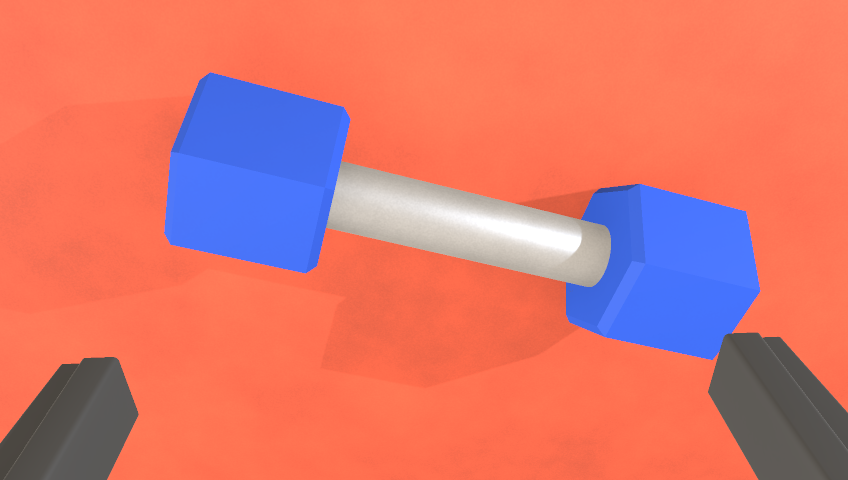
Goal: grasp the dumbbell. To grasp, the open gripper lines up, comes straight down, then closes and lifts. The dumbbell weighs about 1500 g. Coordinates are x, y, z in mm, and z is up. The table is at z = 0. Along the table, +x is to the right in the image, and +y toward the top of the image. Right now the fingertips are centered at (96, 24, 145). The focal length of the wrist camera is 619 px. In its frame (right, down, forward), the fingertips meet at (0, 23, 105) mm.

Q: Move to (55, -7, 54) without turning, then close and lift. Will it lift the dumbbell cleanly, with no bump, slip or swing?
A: No.
